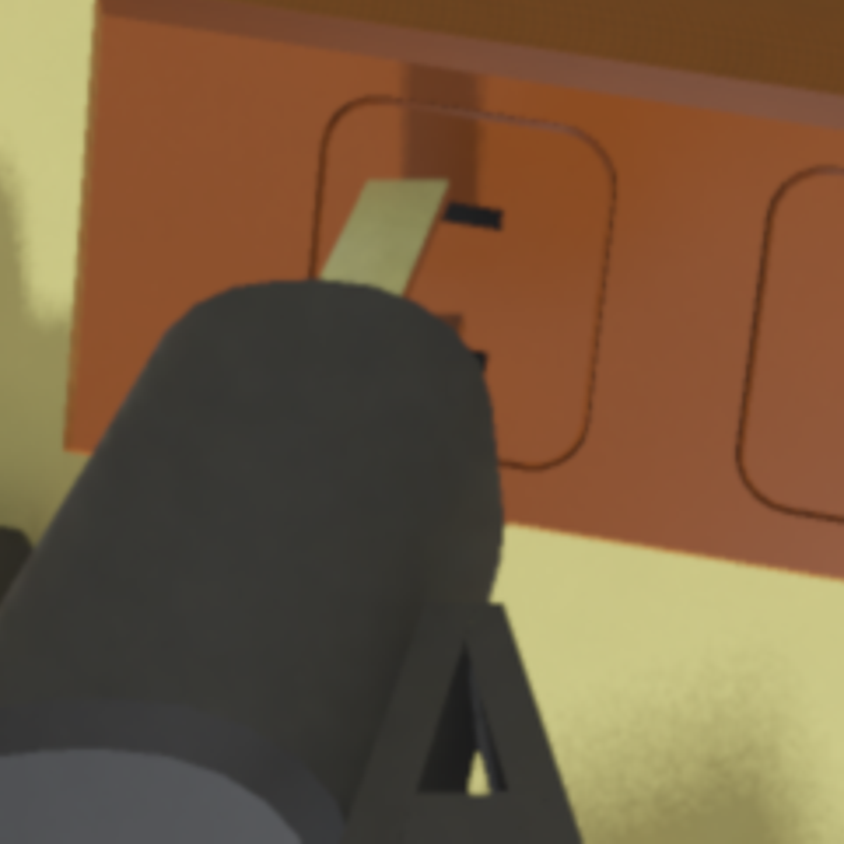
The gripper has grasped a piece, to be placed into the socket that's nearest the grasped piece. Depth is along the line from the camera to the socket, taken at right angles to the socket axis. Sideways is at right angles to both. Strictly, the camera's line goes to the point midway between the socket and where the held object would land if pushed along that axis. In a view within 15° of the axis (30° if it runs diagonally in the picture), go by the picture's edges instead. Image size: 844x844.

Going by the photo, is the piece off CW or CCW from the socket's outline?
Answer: It's off 7.7° CCW.
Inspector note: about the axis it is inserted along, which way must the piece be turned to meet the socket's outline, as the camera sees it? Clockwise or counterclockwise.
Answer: clockwise
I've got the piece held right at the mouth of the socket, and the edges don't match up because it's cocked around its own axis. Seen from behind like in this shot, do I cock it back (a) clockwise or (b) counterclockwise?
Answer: a
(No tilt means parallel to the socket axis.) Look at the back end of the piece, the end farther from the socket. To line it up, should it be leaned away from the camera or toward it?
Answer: Toward it
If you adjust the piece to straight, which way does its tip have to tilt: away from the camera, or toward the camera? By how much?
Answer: Away from the camera, 6.9 degrees
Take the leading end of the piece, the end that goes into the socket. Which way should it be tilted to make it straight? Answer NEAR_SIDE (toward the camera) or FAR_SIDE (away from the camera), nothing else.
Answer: FAR_SIDE
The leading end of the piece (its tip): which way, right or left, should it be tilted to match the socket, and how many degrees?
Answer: Right, 8.8°
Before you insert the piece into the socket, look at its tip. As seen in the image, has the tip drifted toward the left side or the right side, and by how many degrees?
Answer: The left side, 8.8 degrees
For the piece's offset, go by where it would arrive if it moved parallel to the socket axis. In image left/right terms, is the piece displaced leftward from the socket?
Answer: Yes
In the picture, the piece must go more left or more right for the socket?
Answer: More right
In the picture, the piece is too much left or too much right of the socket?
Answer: Too much left
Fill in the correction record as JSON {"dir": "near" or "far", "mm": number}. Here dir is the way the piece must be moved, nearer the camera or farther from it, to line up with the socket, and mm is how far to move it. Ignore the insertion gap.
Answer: {"dir": "far", "mm": 4.3}
